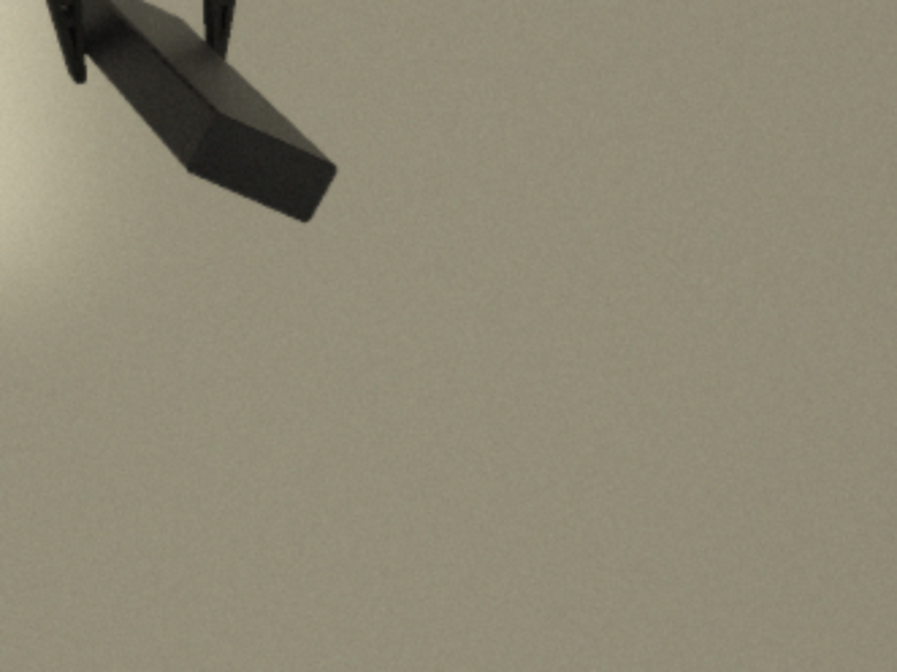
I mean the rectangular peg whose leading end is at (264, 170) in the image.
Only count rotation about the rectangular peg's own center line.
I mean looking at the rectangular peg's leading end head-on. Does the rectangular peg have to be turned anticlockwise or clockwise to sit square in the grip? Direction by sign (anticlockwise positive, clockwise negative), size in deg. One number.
32
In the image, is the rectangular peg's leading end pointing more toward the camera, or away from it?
Toward
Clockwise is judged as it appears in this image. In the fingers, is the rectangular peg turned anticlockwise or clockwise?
Clockwise
